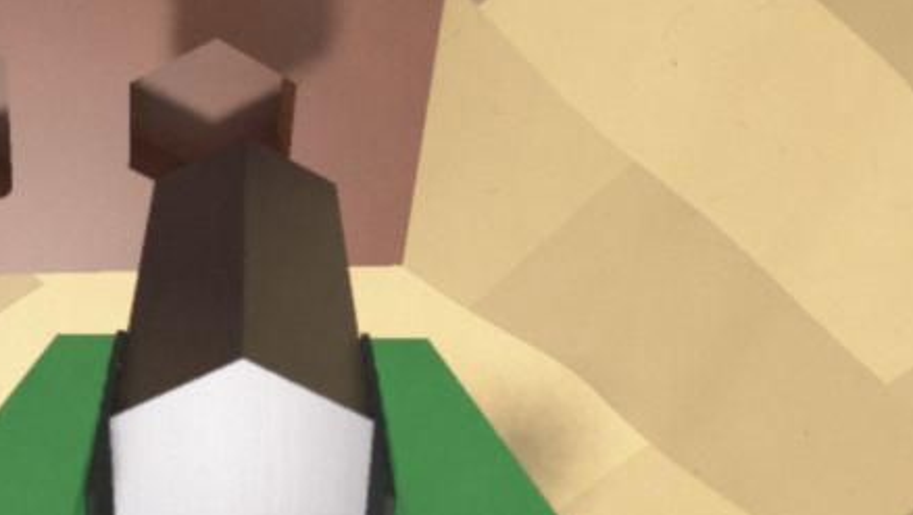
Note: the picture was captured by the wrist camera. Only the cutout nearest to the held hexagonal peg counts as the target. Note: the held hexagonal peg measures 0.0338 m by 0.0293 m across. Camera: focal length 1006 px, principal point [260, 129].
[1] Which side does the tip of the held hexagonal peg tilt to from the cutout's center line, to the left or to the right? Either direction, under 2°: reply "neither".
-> Right
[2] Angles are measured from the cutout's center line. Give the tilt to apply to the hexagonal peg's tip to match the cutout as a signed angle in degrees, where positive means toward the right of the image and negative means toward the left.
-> -7°
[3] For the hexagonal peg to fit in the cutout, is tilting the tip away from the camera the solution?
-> No
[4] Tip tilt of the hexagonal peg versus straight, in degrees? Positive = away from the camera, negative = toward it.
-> +3°
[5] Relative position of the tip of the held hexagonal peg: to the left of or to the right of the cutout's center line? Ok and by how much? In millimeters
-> 2.0 mm right
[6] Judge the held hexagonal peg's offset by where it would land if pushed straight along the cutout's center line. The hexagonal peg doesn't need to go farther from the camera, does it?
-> No, it doesn't.
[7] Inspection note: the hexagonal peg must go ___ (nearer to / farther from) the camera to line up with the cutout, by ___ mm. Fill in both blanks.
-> Nearer to, 3.1 mm
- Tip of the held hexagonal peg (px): [244, 227]
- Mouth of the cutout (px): [212, 126]
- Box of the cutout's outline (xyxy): [128, 43, 296, 203]
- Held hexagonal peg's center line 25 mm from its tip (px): [243, 319]
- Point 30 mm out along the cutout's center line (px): [228, 209]
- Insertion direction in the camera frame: [-0.13, -0.46, 0.88]
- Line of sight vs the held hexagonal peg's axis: 31°
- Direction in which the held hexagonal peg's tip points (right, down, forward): [-0.01, -0.43, 0.90]
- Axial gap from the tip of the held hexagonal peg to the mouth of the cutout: 31.5 mm
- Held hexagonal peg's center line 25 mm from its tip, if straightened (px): [265, 322]
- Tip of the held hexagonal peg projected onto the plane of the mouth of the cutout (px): [225, 138]
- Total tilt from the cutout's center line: 7°
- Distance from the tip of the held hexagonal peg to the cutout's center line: 3.6 mm
